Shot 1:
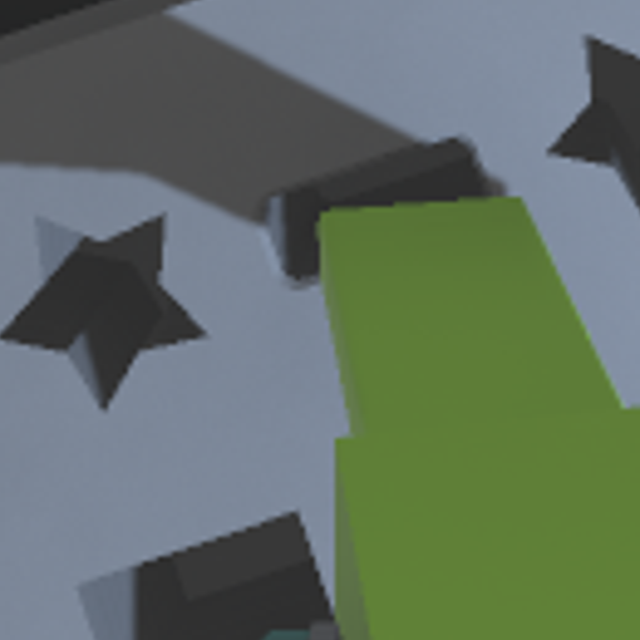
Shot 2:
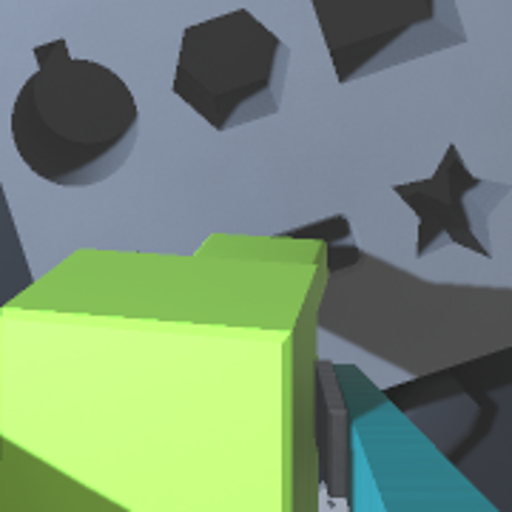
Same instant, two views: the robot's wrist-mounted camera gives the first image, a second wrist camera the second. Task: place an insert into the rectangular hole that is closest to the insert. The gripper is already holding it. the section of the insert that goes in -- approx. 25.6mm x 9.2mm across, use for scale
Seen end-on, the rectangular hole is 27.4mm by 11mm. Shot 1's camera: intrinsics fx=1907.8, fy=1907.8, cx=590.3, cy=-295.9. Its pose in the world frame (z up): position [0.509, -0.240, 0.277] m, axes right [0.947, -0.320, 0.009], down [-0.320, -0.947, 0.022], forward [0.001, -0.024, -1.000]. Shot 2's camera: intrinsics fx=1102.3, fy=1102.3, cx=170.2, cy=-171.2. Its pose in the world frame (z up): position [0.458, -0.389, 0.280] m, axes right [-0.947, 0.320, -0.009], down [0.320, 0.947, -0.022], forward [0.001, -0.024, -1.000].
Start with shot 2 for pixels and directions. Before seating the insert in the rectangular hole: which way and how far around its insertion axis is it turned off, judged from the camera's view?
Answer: clockwise 19°
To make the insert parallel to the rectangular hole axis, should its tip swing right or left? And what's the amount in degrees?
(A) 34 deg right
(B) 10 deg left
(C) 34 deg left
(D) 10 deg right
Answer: B
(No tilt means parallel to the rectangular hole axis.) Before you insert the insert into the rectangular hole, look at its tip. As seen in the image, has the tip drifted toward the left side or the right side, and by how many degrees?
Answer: The right side, 10 degrees
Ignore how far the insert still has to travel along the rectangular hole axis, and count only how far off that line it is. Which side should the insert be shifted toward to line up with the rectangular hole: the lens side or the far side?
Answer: the far side
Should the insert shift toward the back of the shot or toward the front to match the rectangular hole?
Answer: Toward the back
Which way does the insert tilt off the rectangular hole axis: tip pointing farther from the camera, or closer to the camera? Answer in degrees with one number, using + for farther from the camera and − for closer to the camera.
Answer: 10
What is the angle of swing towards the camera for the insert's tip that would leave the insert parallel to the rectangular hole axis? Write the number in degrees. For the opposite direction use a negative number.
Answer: 10
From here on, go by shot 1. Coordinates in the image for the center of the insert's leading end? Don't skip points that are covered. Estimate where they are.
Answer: [422, 236]
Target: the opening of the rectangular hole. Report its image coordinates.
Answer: [374, 211]
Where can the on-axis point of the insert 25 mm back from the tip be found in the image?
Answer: [453, 328]
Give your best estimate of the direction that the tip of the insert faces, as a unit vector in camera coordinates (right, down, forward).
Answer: [-0.22, -0.14, 0.97]
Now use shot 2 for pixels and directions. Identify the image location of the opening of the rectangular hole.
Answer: [295, 259]
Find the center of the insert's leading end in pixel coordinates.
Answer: [267, 258]
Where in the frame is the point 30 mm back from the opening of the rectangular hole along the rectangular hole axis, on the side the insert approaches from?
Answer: [312, 317]
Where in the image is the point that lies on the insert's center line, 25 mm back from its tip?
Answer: [249, 289]
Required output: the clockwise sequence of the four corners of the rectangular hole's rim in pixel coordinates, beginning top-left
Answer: [227, 255], [347, 215], [363, 263], [244, 303]
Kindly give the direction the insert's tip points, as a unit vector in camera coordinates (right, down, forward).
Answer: [0.22, 0.14, 0.97]
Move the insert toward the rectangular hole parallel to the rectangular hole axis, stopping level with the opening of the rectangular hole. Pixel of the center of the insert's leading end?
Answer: [266, 250]
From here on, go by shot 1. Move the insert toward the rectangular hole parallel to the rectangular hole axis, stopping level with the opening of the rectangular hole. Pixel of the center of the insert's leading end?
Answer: [425, 225]
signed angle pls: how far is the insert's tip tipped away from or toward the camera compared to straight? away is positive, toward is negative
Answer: -3°
